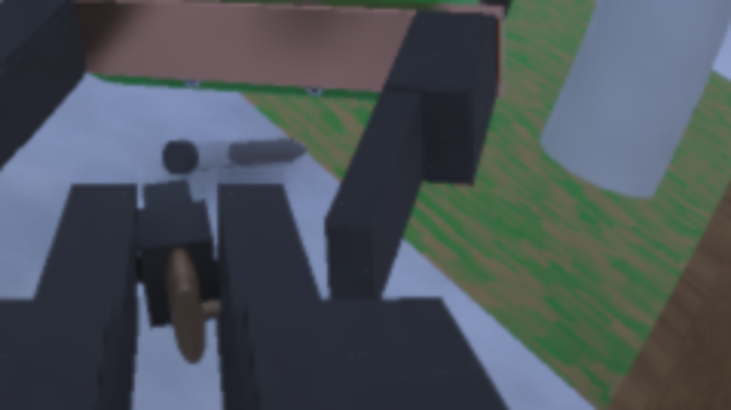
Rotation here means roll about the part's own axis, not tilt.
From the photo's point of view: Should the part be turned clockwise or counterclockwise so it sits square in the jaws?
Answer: Clockwise

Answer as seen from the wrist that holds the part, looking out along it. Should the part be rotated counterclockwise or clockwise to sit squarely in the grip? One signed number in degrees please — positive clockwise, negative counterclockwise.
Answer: 7

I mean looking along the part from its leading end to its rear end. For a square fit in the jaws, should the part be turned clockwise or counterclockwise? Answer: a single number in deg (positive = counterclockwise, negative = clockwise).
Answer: 7
